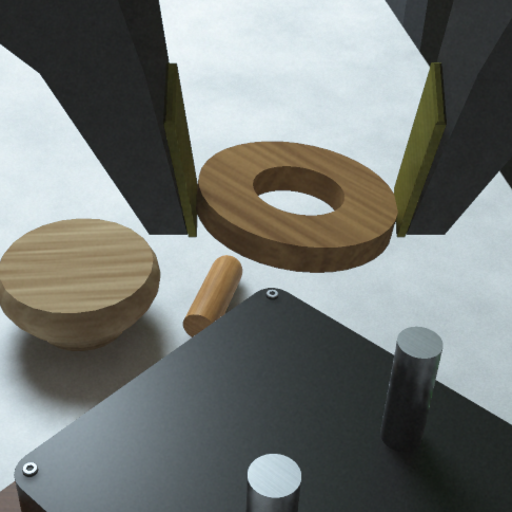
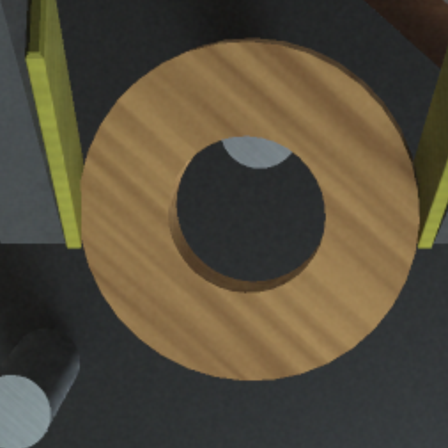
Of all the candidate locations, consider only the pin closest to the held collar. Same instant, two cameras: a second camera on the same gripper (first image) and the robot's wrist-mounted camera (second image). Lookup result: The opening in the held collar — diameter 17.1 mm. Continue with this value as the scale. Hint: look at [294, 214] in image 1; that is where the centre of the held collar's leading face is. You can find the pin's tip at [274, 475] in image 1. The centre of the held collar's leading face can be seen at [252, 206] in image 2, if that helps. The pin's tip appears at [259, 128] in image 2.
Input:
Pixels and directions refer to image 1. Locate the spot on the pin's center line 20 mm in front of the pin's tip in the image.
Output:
[278, 416]
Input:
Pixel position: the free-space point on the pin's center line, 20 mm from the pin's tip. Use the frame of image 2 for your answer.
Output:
[258, 137]
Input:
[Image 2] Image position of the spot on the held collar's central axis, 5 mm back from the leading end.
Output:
[246, 214]
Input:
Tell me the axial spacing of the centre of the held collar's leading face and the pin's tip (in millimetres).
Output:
71.3 mm
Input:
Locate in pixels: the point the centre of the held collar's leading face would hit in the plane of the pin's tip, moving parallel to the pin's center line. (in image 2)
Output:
[258, 152]
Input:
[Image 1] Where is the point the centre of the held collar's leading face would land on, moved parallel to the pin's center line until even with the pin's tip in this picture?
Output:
[275, 462]
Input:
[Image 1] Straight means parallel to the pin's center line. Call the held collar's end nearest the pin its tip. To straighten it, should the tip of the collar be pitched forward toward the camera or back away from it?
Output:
The tip should be pitched back away from the camera.
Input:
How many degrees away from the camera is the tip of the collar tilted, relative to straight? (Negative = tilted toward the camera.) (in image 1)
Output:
-4°
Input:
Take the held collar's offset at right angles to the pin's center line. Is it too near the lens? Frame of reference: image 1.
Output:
No
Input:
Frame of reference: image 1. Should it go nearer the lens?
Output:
Yes
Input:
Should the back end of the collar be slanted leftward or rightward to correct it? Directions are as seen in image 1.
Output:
It should be slanted leftward.
